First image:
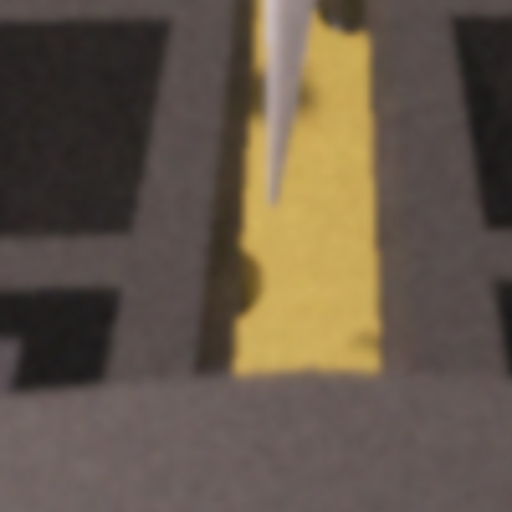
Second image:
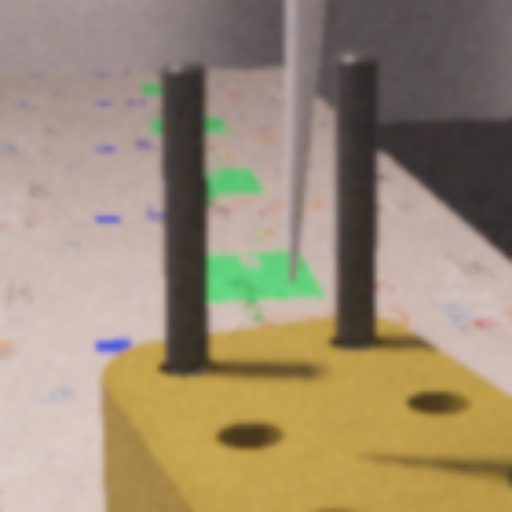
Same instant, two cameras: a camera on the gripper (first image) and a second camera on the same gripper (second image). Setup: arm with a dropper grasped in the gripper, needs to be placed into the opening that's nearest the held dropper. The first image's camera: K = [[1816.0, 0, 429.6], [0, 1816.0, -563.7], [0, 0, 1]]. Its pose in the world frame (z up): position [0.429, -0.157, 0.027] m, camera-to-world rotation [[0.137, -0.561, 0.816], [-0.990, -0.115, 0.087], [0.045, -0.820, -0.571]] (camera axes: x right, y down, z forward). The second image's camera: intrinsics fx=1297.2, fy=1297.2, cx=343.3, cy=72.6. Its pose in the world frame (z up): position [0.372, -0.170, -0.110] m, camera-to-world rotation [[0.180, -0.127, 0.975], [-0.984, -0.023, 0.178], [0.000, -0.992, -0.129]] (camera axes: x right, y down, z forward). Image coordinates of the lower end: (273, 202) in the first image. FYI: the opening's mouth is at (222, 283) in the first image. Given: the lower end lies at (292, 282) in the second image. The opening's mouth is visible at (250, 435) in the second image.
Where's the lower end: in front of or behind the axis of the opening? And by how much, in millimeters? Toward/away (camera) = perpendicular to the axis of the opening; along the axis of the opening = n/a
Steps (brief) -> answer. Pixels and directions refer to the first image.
The first image: lower end at (273, 202), opening at (222, 283)
The second image: lower end at (292, 282), opening at (250, 435)
Let g be the gap along the axis, d the offset away from the first image's camera, and s the offset to the right in the first image
s ≈ 6.2 mm
In the first image it looks 7.9 mm out along the axis: 0.5 g + 0.86 d - 0.02 s = 7.9
In the second image it looks 20.6 mm out along the axis: 0.92 g + 0.39 d - 0.01 s = 20.6
Solving: g = 24.6 mm, d = -4.9 mm
So: in front, 4.9 mm
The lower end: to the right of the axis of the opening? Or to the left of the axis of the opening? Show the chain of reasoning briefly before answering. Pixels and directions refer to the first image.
Lower end at (273, 202), opening at (222, 283)
Gap along the axis ≈ 24.6 mm
Pushed straight in, it lands at (274, 319)
Its miss has a component of 51.2 px to the right
Scale that way ≈ 8.26 px/mm
Offset = 51.2 / 8.26 = 6.2 mm
So: right
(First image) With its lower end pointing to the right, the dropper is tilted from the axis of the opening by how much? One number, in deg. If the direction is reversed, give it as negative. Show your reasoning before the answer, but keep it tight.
Lower end at (273, 202)
30 mm back along its center line: (288, 34)
If it were straight, that would be at (272, 34)
The difference has a component of 15.7 px to the right
At about 9.67 px/mm, that's 15.7 / 9.67 = 1.6 mm
Its upper end leans asin(1.6 / 30) = 3° that way, so its lower end points to the left
So: -3
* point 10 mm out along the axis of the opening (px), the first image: (221, 237)
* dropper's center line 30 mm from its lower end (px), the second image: (302, 72)
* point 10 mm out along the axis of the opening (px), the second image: (249, 370)
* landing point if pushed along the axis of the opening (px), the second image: (293, 448)
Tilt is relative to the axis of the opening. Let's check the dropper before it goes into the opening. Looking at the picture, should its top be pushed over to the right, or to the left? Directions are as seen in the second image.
Left
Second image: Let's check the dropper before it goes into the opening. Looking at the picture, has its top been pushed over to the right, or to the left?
Right
